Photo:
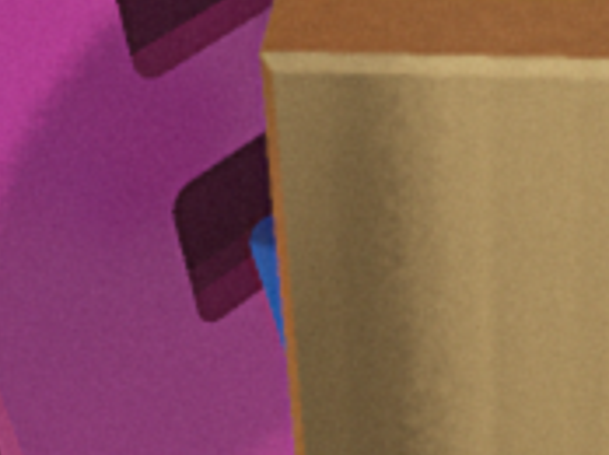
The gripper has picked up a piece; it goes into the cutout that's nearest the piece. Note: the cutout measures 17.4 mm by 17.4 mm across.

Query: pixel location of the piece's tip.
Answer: (337, 271)
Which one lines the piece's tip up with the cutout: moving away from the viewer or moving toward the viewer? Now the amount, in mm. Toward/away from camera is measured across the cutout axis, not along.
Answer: 0.3 mm away
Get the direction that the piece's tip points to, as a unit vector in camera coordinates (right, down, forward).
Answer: [-0.70, -0.12, 0.71]
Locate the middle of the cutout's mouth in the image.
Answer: (252, 219)
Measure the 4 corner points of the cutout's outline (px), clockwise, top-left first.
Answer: (167, 196), (303, 104), (329, 239), (203, 332)
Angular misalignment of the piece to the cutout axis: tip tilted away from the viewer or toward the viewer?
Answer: away
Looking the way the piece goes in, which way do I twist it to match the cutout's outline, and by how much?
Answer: Counterclockwise, 7°
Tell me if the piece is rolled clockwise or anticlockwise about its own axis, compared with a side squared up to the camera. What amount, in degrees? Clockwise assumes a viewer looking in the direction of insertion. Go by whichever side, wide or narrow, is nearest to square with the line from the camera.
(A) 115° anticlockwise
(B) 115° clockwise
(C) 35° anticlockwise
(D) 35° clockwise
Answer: C
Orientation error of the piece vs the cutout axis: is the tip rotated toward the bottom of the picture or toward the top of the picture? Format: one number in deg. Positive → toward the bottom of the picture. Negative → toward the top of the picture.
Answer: 11
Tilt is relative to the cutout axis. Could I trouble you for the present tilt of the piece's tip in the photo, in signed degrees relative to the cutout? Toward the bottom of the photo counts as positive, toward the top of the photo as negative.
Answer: +11°
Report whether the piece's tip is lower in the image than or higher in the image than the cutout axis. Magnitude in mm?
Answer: 0.4 mm lower
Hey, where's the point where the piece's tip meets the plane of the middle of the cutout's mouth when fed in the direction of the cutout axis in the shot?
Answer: (249, 221)
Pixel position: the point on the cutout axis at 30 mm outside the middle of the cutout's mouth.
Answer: (476, 345)
